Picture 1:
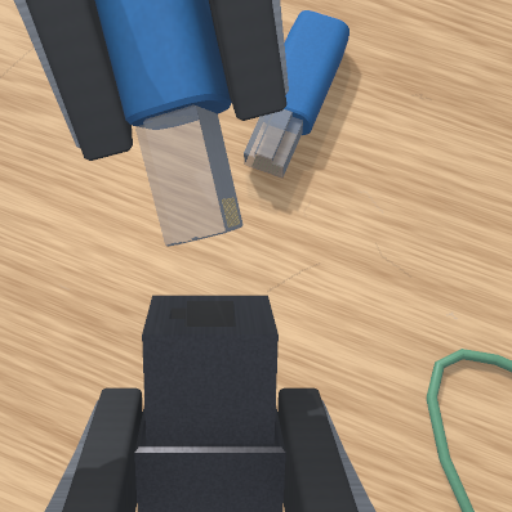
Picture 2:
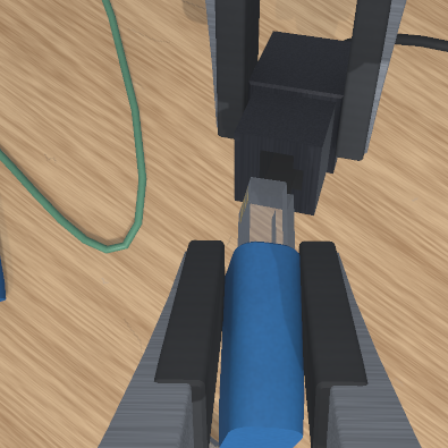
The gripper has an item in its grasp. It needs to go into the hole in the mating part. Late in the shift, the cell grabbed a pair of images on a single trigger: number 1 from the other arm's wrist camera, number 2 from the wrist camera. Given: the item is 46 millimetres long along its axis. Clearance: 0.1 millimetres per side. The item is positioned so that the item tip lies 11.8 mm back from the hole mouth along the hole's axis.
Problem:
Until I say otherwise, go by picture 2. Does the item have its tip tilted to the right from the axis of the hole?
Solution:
No
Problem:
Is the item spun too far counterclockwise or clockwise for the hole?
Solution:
Clockwise
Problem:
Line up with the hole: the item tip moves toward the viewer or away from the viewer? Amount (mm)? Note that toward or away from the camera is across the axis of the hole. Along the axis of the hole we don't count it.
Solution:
4.1 mm away
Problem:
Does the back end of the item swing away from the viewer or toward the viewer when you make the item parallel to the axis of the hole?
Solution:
Toward
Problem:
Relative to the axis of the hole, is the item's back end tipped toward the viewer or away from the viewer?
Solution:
Away
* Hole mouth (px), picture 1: (210, 313)
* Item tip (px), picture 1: (210, 235)
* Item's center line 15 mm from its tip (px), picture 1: (181, 116)
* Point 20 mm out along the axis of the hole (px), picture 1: (210, 165)
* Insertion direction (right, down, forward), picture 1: [0.00, 0.92, 0.40]
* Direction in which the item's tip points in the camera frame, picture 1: [0.24, 0.94, 0.22]
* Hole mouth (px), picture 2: (275, 175)
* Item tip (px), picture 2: (261, 197)
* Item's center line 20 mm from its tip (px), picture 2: (260, 291)
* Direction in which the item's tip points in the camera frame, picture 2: [0.02, -0.83, 0.56]
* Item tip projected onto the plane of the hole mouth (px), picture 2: (276, 159)
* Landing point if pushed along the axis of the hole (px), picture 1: (210, 322)
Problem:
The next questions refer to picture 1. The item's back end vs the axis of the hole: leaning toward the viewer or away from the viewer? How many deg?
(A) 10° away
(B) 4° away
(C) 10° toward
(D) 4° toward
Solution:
A
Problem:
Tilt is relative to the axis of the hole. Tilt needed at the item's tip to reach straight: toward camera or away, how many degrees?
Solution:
Away, 10°
